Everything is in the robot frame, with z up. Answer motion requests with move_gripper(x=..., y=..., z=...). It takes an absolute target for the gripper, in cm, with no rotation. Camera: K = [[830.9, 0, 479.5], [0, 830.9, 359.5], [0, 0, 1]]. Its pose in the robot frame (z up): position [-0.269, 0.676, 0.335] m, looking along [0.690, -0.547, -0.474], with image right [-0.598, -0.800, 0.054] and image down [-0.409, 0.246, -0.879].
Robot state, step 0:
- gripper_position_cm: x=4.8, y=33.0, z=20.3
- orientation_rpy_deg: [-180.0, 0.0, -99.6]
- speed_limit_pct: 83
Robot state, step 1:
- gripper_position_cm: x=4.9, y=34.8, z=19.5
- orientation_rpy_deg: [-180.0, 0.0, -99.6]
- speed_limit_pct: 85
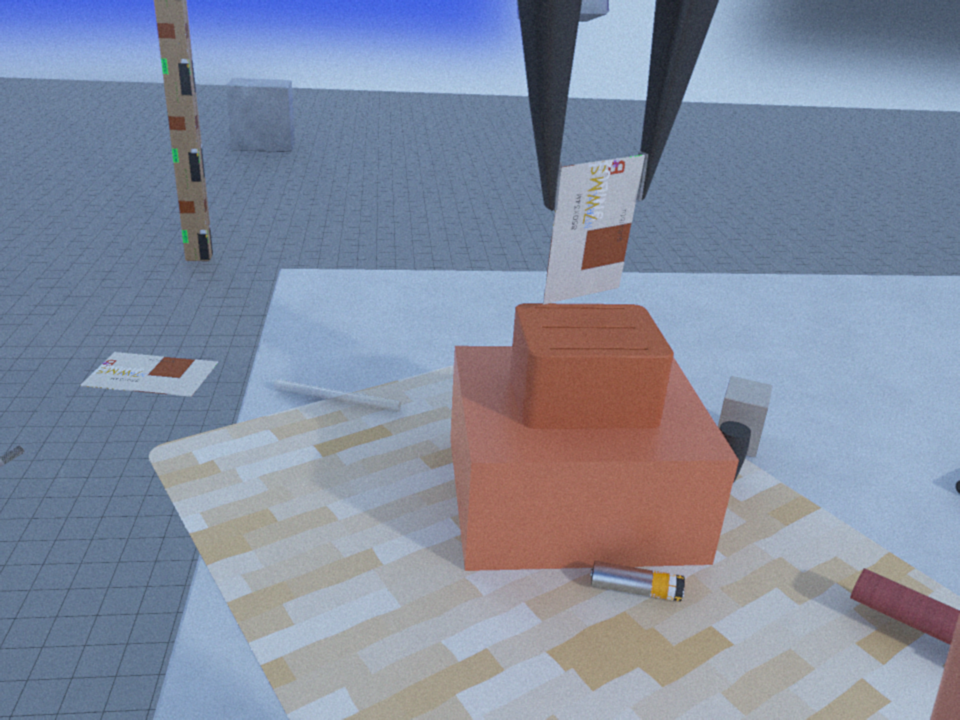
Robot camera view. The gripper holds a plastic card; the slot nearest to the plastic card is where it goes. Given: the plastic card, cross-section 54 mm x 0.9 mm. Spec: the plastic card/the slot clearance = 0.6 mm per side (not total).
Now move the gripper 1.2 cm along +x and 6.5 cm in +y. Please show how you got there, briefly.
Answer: Now at x=4.9, y=34.8, z=19.5
Move by x=1.2, y=6.5, z=0.0
x: 4.9 + 1.2 = 6.1
y: 34.8 + 6.5 = 41.3
z: 19.5 + 0.0 = 19.5
=> move_gripper(x=6.1, y=41.3, z=19.5)
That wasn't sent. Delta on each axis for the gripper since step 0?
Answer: x=0.1, y=1.8, z=-0.8
